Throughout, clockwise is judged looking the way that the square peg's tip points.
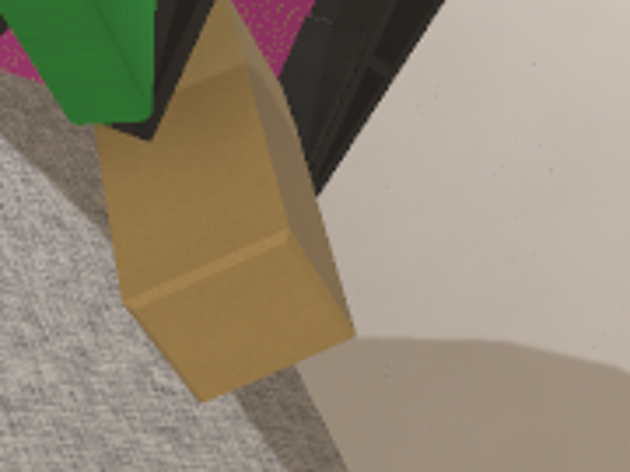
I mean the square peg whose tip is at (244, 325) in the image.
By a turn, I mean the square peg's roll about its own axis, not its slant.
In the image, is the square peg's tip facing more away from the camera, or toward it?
Toward
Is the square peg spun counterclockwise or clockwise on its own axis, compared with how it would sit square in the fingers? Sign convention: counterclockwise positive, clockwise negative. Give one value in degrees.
19.3
